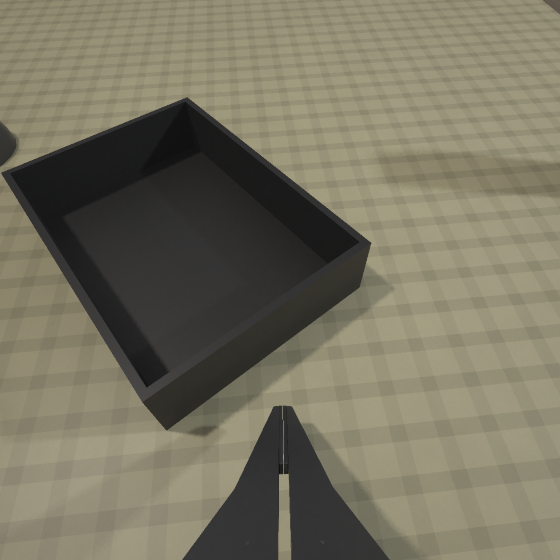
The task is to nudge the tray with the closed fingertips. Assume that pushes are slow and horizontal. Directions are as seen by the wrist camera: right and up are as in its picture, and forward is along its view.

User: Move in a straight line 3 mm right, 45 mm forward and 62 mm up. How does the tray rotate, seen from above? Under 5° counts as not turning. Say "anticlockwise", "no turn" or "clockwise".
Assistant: anticlockwise
